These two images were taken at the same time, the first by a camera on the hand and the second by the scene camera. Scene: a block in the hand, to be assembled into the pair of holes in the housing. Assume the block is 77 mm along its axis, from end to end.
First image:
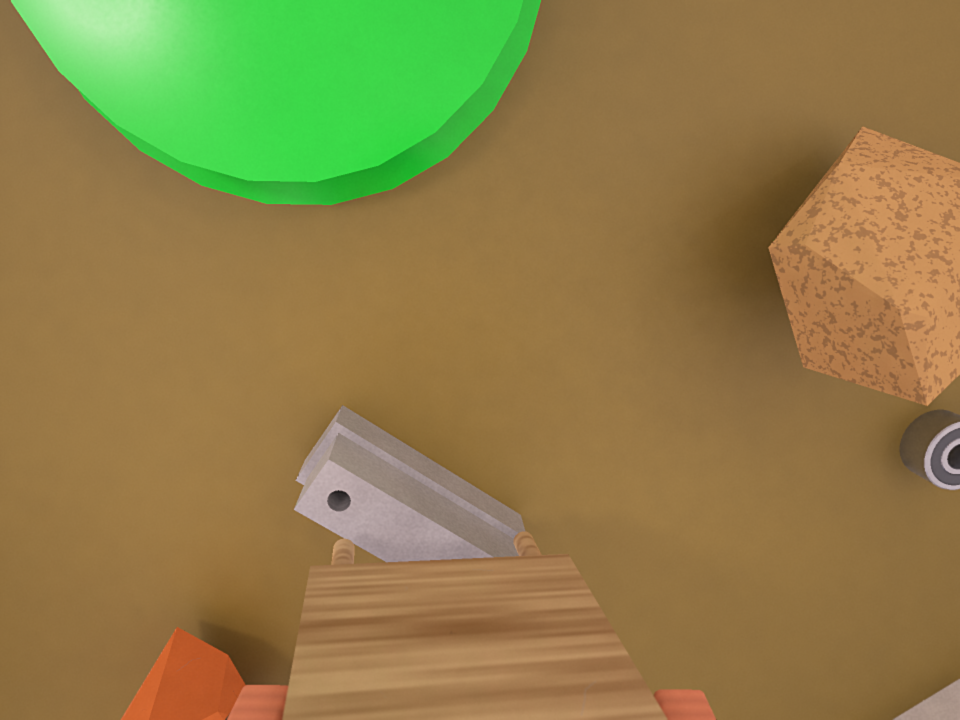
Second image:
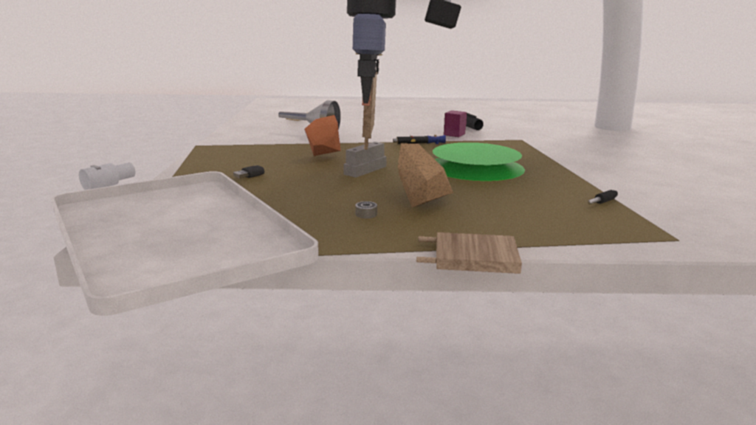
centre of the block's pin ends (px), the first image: (435, 543)
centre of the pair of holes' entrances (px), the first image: (413, 544)
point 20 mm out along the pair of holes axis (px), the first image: (411, 596)
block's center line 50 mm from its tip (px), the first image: (468, 705)
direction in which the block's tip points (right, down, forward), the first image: [-0.16, -0.20, 0.97]
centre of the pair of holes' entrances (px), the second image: (365, 146)
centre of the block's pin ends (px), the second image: (367, 143)
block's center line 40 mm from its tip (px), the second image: (369, 109)
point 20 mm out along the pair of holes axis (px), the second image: (365, 129)
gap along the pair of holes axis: 5 mm
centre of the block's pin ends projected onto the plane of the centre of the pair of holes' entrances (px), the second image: (367, 147)
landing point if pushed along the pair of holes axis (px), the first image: (435, 532)

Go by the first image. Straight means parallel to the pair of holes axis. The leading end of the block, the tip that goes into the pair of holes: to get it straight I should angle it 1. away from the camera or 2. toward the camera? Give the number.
2

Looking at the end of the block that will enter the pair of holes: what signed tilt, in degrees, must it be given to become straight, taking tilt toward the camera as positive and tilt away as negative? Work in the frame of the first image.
3°

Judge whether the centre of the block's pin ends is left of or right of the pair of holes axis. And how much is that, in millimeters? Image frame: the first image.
right, 5 mm

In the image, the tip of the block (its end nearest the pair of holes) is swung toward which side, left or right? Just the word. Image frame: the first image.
left

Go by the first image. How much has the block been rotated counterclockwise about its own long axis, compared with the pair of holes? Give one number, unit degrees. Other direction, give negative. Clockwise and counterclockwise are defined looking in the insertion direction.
33

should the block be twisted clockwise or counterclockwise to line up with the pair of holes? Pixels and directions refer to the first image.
clockwise

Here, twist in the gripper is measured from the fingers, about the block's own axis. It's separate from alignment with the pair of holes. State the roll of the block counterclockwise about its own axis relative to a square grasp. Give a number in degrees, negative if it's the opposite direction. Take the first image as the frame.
-1

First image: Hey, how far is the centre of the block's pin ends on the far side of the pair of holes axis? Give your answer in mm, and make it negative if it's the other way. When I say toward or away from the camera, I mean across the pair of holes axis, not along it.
-3

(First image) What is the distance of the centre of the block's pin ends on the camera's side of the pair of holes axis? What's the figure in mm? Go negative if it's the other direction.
3
